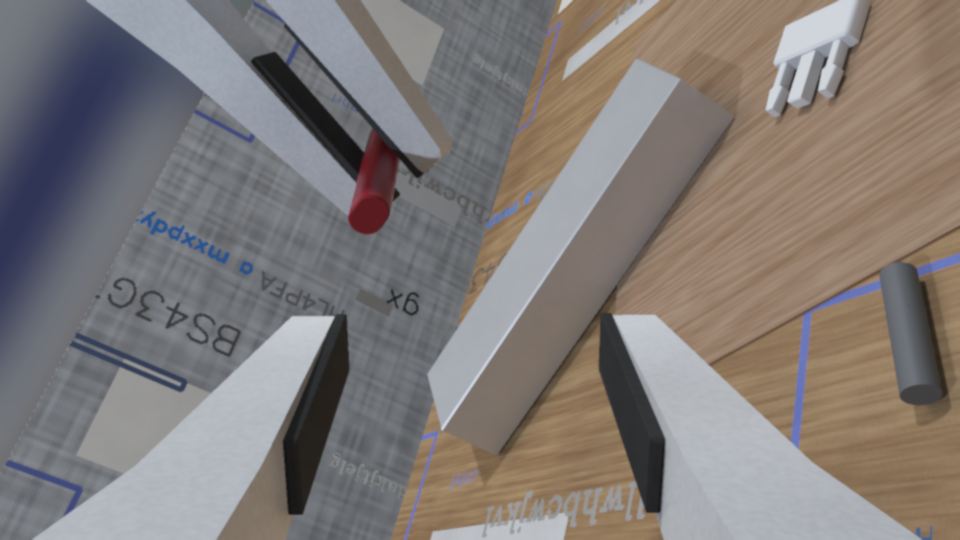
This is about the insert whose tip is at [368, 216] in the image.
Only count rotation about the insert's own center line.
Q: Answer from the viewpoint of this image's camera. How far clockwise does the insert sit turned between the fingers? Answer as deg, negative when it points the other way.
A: -12

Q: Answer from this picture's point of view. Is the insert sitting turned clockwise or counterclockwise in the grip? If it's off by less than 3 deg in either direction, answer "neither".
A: Counterclockwise
